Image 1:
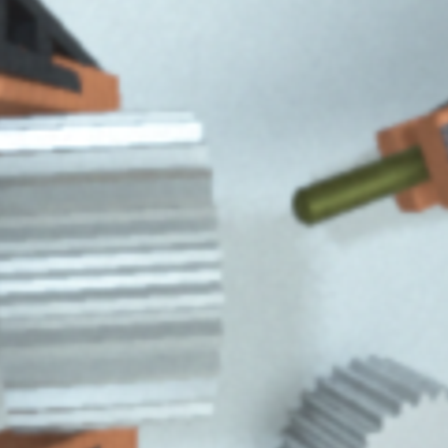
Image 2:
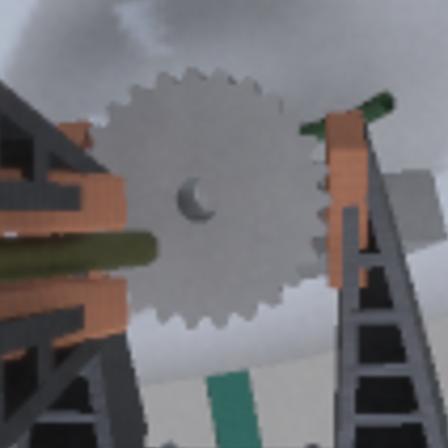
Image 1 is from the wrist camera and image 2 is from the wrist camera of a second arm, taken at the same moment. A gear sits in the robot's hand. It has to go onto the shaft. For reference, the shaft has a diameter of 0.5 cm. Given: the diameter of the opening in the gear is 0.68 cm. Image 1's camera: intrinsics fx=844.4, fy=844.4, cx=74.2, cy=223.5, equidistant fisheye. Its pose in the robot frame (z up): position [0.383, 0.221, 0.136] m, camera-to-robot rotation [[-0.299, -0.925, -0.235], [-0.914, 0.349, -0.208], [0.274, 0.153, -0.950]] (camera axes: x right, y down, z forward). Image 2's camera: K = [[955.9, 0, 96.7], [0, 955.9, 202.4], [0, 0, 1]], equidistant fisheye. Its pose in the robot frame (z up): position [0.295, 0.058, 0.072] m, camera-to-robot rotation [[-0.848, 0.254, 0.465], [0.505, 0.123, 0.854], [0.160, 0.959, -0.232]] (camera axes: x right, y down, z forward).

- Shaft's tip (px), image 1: (296, 210)
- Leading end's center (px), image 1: (192, 265)
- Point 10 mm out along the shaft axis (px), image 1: (222, 237)
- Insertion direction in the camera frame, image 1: [0.94, -0.33, 0.09]
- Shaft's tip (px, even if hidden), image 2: (146, 247)
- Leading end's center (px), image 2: (198, 199)
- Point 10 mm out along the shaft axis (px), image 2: (175, 245)
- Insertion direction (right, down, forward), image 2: [-0.48, 0.00, -0.88]
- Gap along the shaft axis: 13.1 mm
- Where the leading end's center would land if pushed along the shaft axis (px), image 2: (161, 198)
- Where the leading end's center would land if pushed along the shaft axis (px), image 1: (284, 231)
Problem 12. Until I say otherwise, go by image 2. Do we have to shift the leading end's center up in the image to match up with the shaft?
No
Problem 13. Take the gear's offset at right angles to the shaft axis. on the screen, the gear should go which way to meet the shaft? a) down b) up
a
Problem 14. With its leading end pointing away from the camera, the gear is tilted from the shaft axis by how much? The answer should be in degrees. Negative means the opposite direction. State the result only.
-16
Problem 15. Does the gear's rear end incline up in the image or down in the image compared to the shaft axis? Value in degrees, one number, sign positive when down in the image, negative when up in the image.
-4
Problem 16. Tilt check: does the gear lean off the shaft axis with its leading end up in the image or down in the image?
Down
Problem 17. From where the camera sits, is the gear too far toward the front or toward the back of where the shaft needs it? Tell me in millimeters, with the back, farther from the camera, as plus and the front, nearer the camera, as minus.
-2.7 mm
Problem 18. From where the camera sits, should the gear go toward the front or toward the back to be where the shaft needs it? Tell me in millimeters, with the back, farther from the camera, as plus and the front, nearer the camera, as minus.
+2.7 mm
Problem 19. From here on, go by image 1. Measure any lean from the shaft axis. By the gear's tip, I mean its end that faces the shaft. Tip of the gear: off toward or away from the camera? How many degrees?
Toward, 2°
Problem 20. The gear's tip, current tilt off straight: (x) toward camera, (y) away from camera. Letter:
x
